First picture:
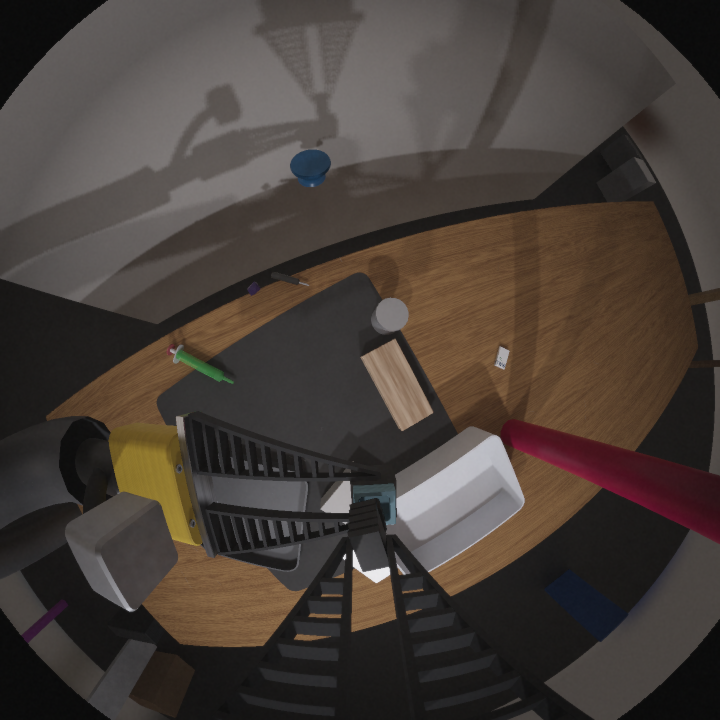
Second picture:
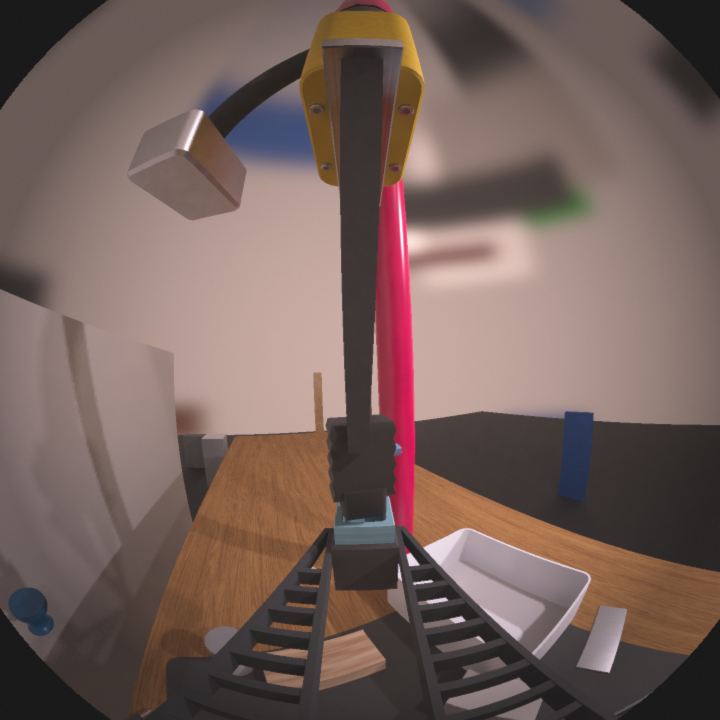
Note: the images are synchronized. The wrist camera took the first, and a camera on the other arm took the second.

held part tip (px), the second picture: (361,508)

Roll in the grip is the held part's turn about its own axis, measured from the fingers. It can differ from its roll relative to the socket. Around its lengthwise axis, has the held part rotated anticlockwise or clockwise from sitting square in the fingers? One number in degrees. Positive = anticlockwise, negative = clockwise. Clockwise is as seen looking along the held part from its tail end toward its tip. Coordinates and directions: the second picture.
+12.2
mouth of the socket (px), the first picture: (375,509)

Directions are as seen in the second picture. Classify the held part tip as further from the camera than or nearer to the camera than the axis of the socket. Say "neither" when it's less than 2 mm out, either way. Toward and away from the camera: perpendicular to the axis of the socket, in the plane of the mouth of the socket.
nearer
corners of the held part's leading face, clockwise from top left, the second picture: (339,501), (375,496), (386,514), (346,520)

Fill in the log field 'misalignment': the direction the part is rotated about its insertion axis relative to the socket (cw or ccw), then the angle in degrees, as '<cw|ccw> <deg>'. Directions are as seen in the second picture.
ccw 12.2

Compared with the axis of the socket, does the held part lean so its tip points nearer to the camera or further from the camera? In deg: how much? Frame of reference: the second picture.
0.3 degrees nearer
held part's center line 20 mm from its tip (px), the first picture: (369,536)
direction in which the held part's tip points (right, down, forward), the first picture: [-0.02, 0.03, 1.00]
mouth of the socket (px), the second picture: (363,510)
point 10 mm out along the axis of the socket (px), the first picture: (376,520)
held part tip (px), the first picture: (367,512)
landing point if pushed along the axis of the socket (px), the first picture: (367,508)
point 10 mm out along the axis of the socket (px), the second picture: (363,485)
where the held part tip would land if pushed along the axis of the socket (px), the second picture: (362,515)
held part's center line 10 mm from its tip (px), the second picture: (361,482)

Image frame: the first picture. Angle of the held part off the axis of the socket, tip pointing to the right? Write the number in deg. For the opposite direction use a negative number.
-0.3

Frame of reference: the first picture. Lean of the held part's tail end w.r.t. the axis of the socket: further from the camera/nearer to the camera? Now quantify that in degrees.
0.0 degrees
